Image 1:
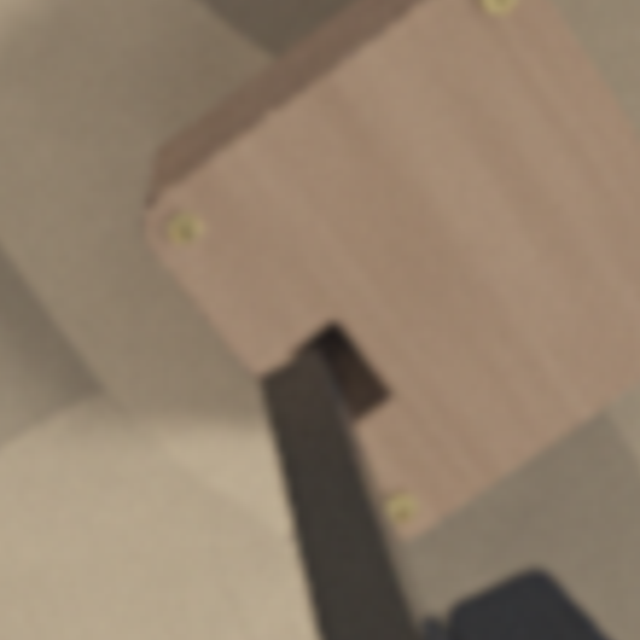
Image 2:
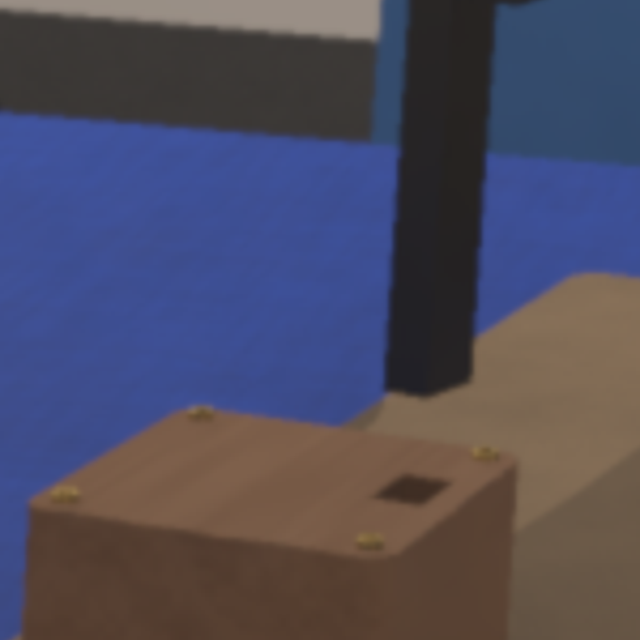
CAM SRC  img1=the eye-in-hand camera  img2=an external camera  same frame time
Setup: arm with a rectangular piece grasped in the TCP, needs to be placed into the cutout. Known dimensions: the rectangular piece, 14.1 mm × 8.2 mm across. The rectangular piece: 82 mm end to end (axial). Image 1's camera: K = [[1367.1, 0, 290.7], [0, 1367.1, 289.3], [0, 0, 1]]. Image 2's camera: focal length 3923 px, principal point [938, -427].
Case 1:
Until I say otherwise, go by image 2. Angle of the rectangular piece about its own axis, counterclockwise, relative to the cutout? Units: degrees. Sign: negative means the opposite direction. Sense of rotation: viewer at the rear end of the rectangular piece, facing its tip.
-11
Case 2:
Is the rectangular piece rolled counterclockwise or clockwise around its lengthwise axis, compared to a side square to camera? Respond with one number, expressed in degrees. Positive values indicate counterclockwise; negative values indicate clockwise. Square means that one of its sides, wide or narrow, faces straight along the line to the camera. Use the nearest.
-31
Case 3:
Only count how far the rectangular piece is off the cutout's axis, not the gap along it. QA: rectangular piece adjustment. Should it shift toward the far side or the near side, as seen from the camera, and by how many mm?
Far side, 6.1 mm
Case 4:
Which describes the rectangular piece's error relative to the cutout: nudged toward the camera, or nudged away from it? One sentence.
It's nudged toward the camera.
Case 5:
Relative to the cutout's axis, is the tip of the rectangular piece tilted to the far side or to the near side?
Near side
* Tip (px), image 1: [309, 407]
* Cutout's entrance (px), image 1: [340, 375]
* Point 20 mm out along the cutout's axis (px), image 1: [356, 427]
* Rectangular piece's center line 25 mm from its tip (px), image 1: [336, 492]
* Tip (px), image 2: [427, 388]
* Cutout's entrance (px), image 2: [412, 489]
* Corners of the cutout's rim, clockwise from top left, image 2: [371, 497], [404, 473], [453, 480], [421, 505]
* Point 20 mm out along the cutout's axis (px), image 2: [420, 369]
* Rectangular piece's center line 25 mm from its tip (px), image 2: [437, 234]
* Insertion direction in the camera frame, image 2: [-0.07, 1.00, 0.06]
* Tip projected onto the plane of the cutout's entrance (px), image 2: [420, 501]
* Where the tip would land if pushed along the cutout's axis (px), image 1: [299, 360]
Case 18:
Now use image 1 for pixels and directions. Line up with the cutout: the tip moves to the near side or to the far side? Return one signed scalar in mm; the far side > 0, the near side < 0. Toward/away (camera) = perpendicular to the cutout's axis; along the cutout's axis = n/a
3.7
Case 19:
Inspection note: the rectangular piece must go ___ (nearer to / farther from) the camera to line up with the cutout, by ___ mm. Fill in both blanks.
Farther from, 3.7 mm
